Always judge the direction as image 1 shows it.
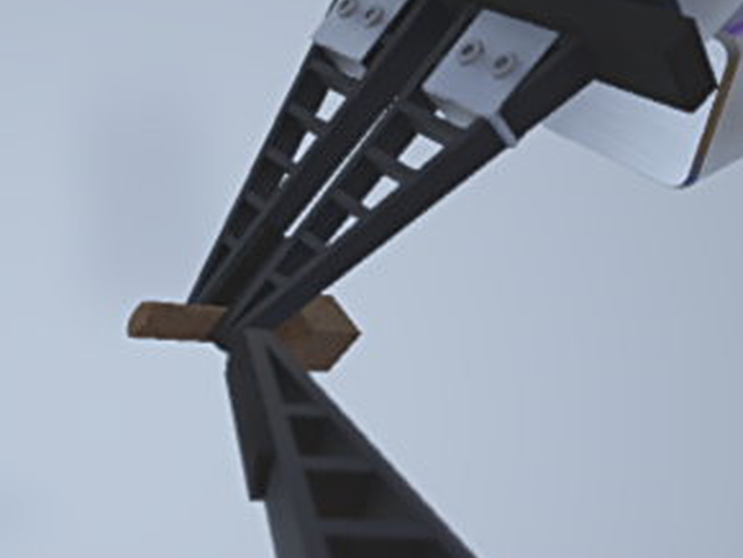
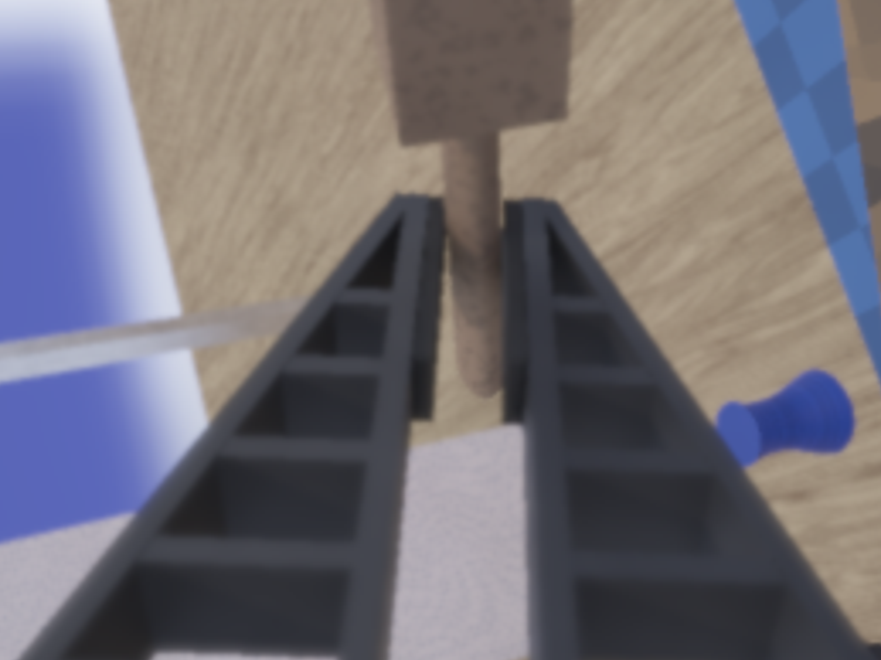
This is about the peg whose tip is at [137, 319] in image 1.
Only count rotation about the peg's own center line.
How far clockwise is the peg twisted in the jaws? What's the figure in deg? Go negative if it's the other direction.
14
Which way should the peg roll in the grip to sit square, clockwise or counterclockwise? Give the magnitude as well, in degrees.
14 degrees counterclockwise
